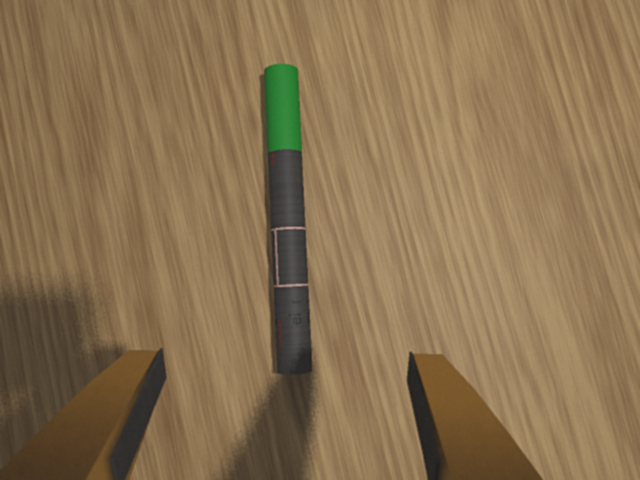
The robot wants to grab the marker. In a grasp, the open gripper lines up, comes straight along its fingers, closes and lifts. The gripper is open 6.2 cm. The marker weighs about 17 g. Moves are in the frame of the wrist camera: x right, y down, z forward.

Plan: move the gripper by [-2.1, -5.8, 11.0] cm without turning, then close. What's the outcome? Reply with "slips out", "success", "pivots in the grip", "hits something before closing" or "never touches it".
success

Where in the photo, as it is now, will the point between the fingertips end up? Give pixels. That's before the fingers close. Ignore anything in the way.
[255, 183]

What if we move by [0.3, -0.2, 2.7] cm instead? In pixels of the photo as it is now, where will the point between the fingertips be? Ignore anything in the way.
[302, 335]

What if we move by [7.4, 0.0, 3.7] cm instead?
[520, 337]

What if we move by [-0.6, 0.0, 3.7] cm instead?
[275, 337]

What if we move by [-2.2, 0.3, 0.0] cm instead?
[200, 377]

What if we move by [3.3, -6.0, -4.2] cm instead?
[460, 80]

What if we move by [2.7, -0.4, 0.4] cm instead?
[388, 345]
